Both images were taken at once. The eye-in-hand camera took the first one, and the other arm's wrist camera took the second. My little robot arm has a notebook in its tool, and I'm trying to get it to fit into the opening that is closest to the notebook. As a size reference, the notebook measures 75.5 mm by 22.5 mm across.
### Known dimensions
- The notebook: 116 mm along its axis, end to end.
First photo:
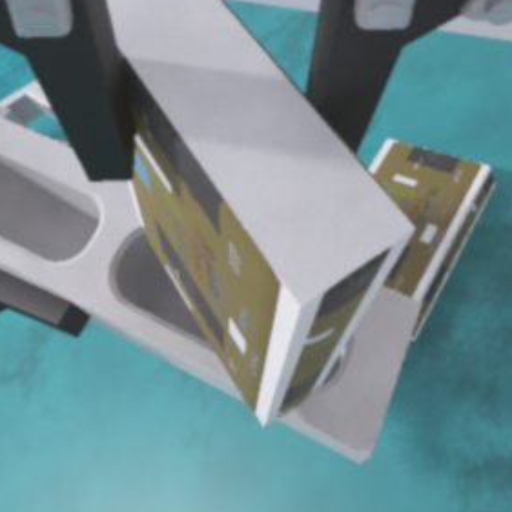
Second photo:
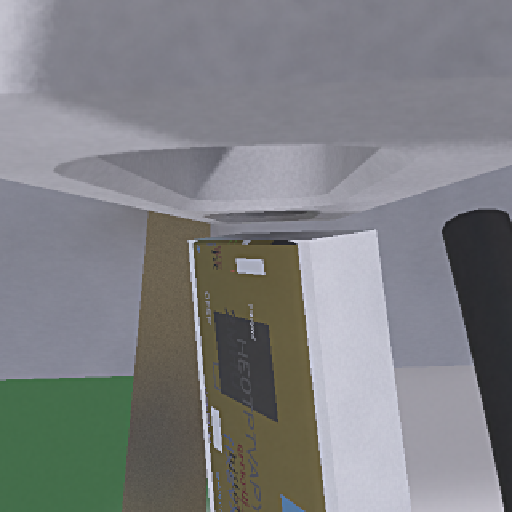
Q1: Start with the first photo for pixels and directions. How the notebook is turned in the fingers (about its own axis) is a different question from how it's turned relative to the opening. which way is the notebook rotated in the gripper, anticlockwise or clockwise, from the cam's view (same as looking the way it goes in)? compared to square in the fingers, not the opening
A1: anticlockwise
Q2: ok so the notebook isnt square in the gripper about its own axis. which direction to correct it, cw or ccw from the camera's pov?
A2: cw
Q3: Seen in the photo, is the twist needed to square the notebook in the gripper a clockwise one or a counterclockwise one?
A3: It's a clockwise twist.
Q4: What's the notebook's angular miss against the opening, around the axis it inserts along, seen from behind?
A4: 31 degrees clockwise
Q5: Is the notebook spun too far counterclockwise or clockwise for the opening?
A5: Clockwise
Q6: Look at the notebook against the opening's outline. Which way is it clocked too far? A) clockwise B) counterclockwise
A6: A
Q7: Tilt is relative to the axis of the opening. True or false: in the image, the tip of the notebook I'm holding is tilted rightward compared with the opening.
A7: False
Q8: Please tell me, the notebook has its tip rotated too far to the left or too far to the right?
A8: Too far to the left.
